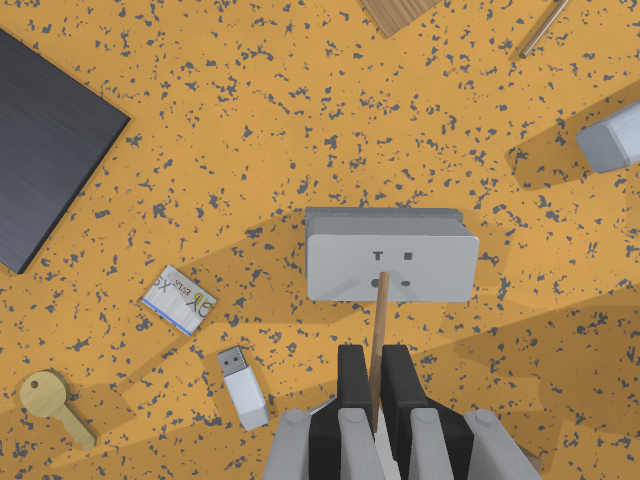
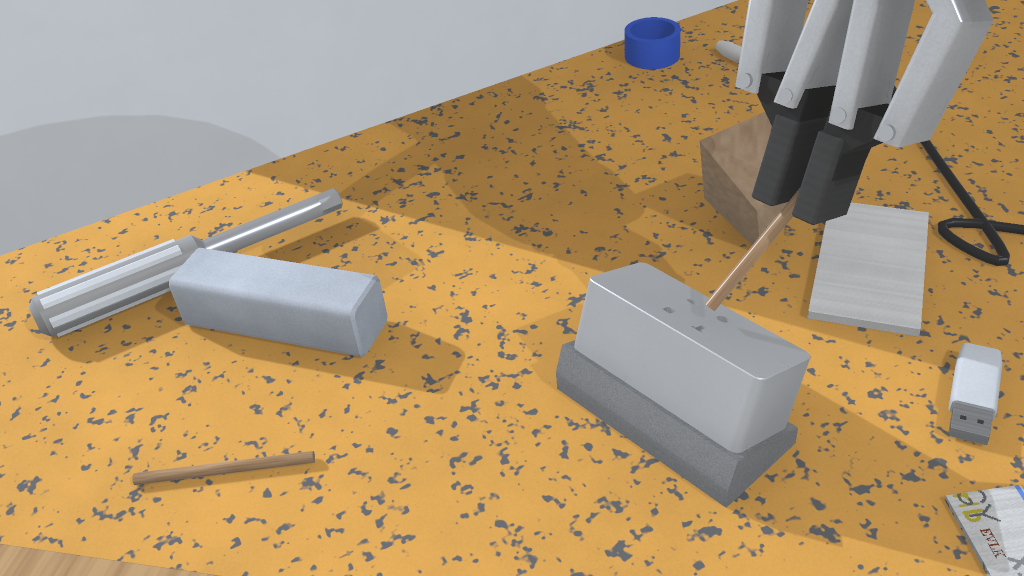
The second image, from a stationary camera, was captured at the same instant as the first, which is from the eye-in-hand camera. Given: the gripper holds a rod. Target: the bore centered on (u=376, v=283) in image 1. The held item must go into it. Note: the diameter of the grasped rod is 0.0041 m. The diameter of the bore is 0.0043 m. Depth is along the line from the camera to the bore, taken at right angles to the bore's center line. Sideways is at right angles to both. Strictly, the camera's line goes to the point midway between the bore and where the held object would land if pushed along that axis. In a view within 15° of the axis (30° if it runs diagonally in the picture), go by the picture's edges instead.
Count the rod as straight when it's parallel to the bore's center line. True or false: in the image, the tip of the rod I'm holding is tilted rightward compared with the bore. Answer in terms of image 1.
True

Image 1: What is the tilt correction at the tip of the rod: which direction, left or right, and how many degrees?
Left, 19.5°

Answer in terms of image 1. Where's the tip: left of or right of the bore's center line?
right

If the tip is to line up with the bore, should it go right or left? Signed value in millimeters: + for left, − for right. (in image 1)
+4.6

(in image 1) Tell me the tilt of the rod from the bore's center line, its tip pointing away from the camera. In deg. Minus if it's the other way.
-23.9

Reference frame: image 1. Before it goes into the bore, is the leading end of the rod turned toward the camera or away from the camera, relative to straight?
toward

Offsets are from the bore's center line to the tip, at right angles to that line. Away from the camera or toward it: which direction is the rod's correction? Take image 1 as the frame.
Away from the camera.

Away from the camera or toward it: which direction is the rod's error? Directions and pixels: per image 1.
Toward the camera.
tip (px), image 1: (384, 274)
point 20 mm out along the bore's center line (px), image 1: (383, 305)
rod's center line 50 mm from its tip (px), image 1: (373, 392)
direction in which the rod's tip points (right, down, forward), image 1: [0.18, -0.73, 0.66]
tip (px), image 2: (709, 307)
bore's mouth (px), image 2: (723, 319)
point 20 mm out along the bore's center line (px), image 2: (739, 265)
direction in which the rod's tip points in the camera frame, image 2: [-0.61, 0.78, 0.17]
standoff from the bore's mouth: 4.8 mm
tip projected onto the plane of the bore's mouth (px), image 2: (705, 320)
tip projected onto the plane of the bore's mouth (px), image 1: (382, 270)

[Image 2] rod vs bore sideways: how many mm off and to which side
5.3 mm, left

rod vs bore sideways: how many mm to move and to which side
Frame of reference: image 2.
5.3 mm, right

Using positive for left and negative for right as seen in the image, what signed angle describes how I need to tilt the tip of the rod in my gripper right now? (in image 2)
-22.6°
